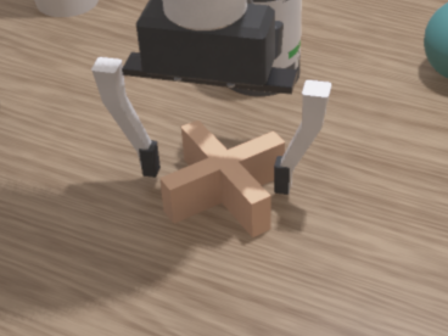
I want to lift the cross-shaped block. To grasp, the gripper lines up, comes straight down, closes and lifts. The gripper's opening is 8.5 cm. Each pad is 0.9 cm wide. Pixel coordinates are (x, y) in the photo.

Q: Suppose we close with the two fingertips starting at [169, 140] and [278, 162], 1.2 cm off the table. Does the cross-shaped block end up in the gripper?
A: No
